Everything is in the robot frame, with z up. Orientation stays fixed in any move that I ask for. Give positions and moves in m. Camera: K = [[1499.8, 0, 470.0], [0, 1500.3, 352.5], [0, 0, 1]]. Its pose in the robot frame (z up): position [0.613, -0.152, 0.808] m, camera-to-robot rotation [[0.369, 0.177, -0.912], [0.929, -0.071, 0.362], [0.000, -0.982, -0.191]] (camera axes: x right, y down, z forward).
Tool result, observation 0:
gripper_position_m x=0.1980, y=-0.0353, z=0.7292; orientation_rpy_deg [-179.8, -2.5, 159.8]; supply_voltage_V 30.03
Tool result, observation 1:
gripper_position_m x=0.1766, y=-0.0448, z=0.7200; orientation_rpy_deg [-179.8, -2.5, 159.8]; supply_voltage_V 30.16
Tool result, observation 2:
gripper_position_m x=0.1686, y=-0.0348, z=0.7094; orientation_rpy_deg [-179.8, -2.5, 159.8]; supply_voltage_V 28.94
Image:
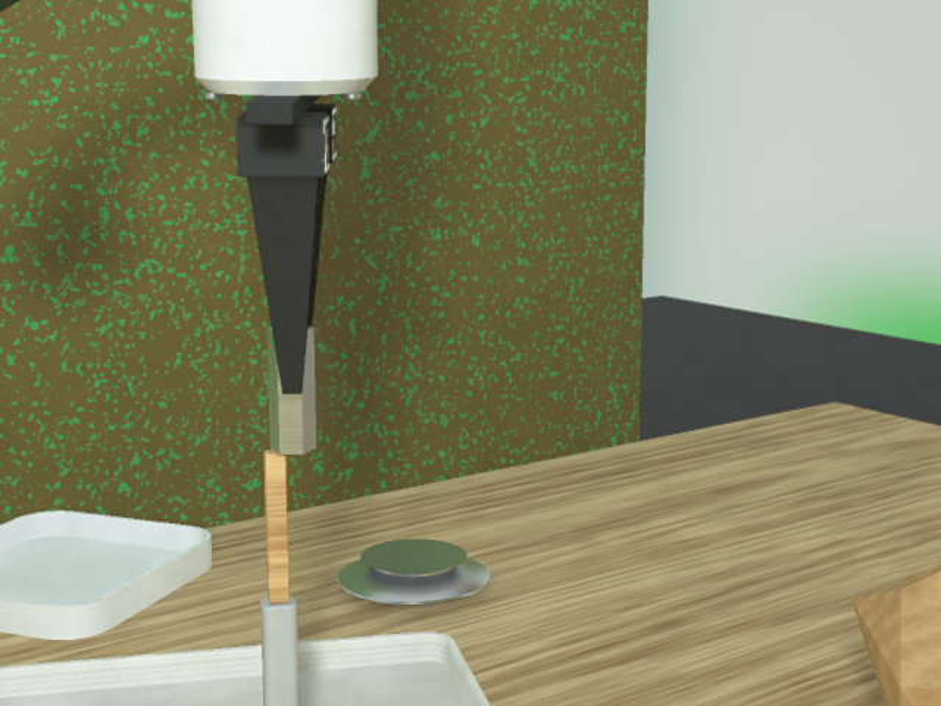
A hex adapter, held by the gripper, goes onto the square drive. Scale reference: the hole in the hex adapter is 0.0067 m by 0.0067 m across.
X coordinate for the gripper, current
0.1686

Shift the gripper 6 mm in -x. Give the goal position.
x=0.1626, y=-0.0348, z=0.7094
